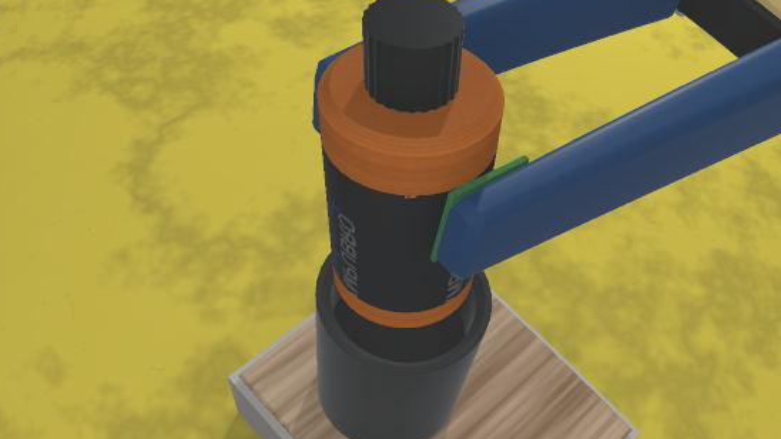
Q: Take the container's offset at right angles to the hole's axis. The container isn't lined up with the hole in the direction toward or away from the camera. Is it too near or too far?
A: Too near
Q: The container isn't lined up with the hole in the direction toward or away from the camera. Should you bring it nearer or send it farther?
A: Farther
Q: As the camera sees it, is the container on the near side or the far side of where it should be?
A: the near side
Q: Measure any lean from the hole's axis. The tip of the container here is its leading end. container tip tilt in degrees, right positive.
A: 3.8
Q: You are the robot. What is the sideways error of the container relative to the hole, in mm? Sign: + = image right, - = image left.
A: -1 mm
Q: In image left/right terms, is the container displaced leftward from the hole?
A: Yes
